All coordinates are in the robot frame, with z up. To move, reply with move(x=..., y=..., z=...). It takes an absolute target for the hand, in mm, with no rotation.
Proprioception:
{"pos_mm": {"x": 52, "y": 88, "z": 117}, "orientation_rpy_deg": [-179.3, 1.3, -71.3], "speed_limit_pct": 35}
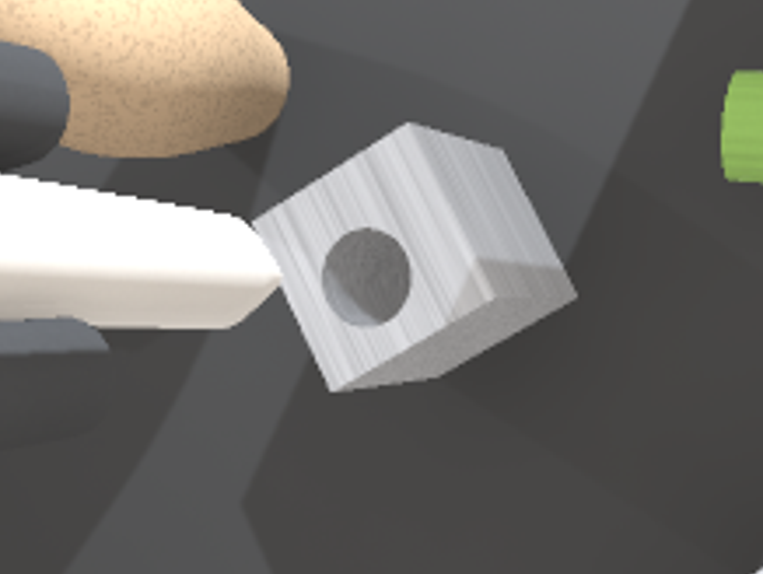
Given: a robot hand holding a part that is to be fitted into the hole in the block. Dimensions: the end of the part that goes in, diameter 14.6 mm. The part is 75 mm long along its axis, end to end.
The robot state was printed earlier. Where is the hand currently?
{"x": 52, "y": 88, "z": 117}
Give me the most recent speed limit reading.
35%
